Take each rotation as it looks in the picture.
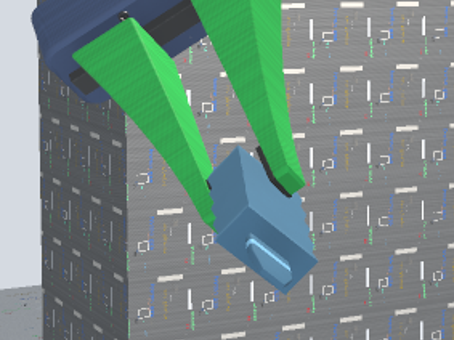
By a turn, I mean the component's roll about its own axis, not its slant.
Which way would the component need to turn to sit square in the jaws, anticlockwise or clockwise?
Clockwise
